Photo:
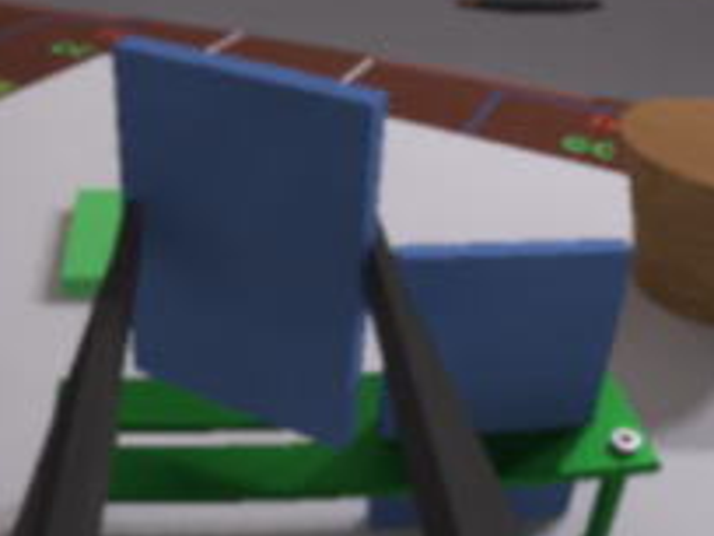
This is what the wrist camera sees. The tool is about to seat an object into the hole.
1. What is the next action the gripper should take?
Swing the object's back end 4° to the far side, pivoting on its lower end. Roll it 32° counterclockwise, as seen from its back end. Move the object 0.9 mm left and 2.5 mm to the far side. Then push it straight in.
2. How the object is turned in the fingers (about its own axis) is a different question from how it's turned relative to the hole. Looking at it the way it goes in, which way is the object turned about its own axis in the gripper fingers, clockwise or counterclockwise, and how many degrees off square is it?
31° clockwise
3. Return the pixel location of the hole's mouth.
(234, 433)
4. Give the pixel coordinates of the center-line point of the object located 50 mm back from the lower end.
(241, 131)
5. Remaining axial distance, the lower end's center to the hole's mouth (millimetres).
9.0 mm
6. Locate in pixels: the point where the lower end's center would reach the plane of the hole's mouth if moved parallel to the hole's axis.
(240, 442)
